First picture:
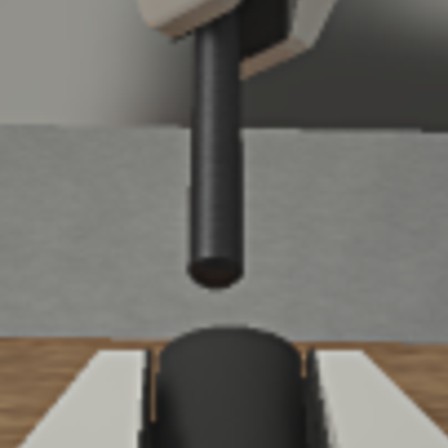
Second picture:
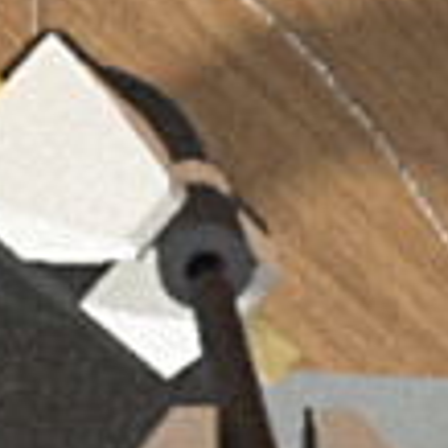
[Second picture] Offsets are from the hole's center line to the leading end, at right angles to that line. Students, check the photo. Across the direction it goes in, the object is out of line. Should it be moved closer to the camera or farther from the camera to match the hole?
Farther

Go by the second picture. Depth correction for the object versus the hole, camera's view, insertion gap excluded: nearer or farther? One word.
farther

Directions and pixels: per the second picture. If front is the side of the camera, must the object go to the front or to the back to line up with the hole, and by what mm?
To the back, 1.9 mm.
